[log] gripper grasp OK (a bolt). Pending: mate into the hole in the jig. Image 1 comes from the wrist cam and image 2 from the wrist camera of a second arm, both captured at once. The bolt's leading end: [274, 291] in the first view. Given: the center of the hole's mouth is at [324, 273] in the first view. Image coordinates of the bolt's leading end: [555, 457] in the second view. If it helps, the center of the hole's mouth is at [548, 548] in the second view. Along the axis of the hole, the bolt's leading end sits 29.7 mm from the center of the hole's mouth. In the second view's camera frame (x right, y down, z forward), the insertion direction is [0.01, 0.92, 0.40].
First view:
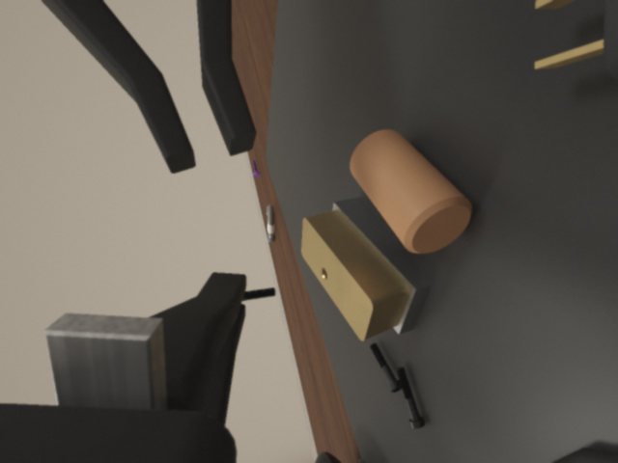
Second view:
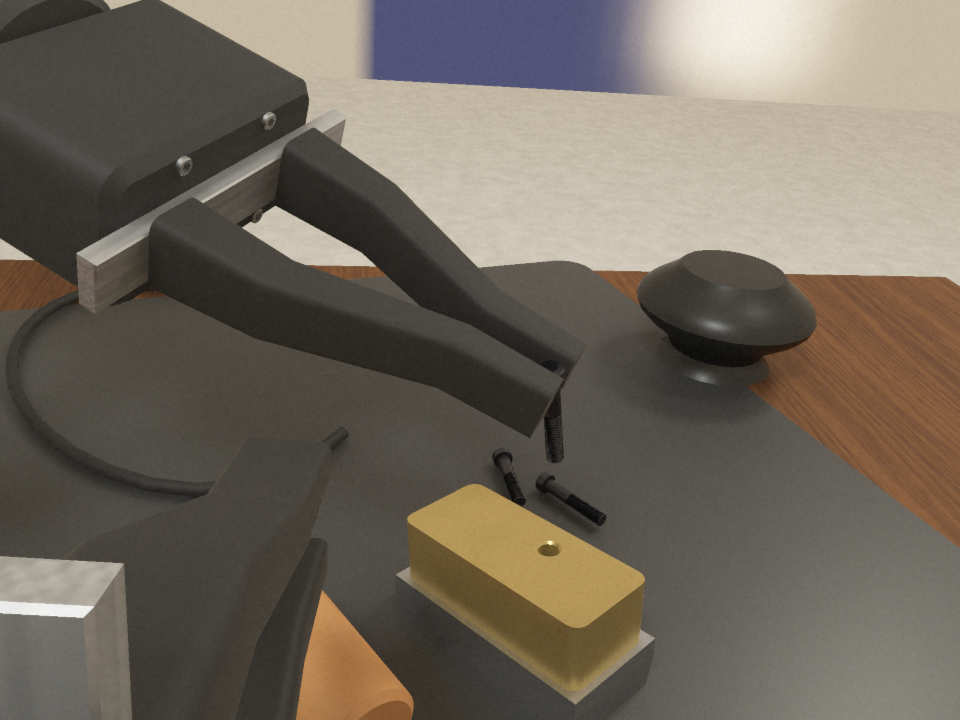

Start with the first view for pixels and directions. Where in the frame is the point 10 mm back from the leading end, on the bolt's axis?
[255, 294]

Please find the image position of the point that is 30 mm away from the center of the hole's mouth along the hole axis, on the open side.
[273, 290]

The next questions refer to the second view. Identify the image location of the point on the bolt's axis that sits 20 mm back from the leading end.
[551, 399]

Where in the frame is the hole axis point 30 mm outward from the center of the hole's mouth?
[551, 458]

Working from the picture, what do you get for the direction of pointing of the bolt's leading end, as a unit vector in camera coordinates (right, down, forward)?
[0.10, 0.83, 0.55]

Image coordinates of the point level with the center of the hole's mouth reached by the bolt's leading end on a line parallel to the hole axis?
[551, 547]

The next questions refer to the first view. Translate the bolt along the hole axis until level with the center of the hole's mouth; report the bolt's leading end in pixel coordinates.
[323, 274]

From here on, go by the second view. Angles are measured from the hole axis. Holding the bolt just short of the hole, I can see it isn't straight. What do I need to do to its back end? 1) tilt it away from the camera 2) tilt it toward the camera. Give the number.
1

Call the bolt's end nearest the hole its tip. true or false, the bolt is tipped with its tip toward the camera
false

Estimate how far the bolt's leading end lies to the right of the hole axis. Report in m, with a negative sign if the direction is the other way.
0.001

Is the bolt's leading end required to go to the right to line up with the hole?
No

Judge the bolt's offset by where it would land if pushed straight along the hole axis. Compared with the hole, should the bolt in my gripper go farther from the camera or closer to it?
It should go closer to the camera.

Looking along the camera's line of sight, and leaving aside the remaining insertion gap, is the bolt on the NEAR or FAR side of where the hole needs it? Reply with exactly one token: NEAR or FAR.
FAR

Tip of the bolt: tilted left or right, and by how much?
Right by 4°

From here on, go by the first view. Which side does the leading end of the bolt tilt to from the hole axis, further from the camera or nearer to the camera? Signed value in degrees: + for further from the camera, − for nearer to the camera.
6

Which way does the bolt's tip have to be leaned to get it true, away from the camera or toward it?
Toward
